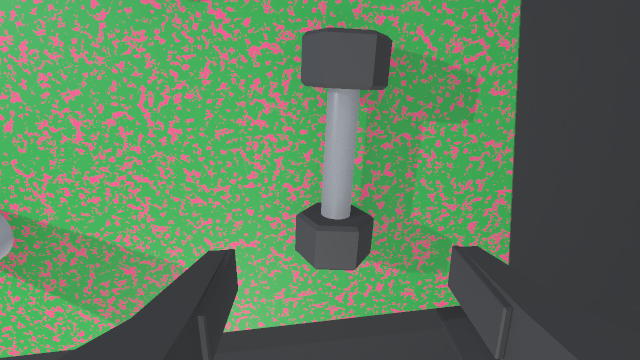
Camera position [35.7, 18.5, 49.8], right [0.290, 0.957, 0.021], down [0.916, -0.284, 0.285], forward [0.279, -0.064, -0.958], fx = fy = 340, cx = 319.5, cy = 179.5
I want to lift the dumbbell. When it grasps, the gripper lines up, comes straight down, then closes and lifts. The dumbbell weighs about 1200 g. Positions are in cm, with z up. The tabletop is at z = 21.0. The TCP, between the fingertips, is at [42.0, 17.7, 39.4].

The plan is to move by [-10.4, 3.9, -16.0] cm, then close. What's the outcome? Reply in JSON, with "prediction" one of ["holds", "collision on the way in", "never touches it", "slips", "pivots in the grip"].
{"prediction": "never touches it"}
